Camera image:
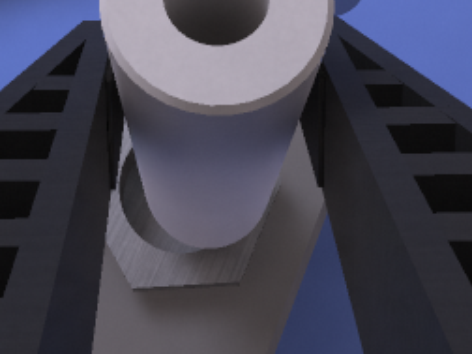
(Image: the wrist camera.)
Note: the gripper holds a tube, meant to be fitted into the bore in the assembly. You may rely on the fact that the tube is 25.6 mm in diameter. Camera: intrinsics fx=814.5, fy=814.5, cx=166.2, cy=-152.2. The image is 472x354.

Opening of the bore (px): (180, 185)
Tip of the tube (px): (206, 178)
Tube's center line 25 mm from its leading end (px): (208, 147)
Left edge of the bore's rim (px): (119, 185)
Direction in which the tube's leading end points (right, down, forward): [0.03, 0.56, 0.83]
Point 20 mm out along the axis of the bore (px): (178, 162)

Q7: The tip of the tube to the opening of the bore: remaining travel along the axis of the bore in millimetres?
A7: Can't tell exactly when looking along the axis: about 0 to 11 mm. A side view would help.
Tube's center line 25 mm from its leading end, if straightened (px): (208, 147)
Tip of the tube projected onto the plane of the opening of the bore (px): (206, 185)

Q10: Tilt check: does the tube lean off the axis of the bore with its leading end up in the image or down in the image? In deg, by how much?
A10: 0 degrees

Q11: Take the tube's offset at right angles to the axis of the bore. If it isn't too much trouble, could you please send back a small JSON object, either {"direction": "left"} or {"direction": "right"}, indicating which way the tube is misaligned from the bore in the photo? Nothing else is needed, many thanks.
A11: {"direction": "right"}

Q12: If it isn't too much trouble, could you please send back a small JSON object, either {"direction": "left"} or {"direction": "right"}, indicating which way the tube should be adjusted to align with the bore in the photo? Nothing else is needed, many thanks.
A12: {"direction": "left"}
